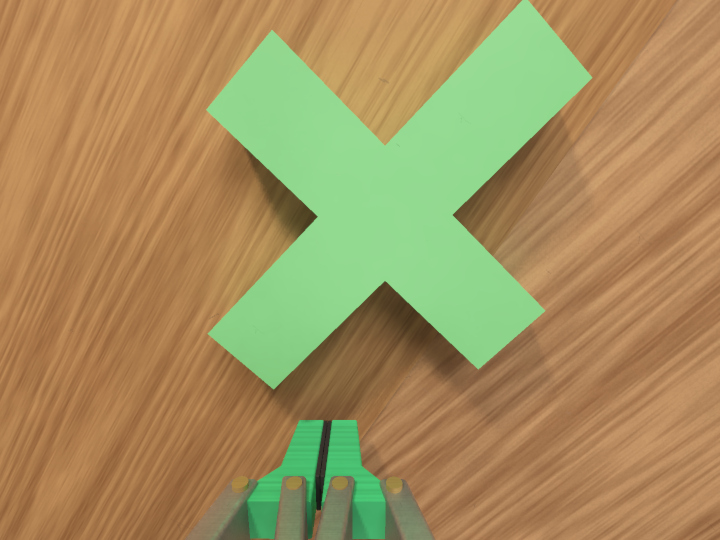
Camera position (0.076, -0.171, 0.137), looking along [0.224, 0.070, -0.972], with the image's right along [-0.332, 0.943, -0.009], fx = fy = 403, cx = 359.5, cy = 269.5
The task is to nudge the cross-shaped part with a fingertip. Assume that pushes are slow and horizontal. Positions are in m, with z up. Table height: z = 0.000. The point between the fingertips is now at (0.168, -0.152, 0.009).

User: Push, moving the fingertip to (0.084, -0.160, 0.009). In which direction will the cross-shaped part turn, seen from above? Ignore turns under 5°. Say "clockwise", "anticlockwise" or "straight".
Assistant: straight

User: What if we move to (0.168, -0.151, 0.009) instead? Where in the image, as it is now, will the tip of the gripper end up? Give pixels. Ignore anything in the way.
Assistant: (330, 436)

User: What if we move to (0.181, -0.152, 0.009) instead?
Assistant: (316, 464)
